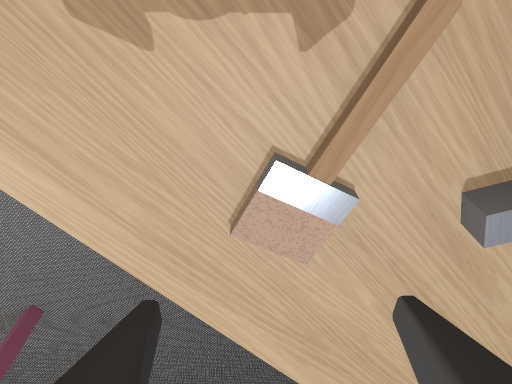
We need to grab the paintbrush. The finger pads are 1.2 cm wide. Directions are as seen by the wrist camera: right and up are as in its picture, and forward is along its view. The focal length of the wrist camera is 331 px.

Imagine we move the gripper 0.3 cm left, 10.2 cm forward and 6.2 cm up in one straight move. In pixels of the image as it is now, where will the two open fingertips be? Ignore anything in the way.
[201, 153] and [321, 152]

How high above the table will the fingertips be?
1.8 cm

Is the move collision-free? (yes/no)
yes
